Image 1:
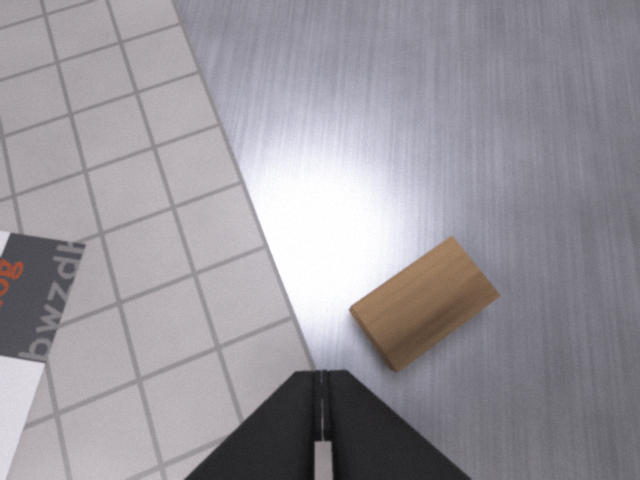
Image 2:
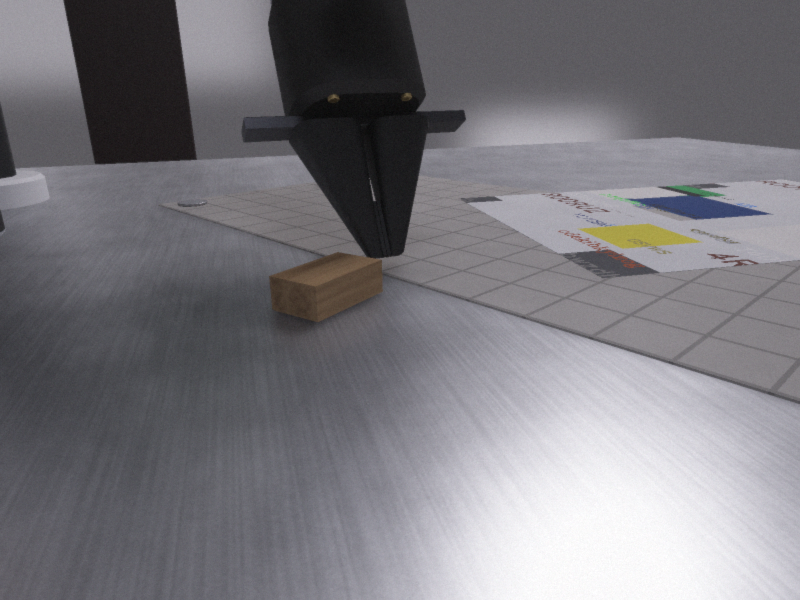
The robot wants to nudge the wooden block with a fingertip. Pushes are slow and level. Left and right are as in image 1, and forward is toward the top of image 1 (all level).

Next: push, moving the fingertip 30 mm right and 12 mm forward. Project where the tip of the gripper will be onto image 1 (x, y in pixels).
(415, 335)

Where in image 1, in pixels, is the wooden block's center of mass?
(420, 303)

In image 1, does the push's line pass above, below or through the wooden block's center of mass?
Below it

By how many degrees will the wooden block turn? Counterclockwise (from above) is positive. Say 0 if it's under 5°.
30
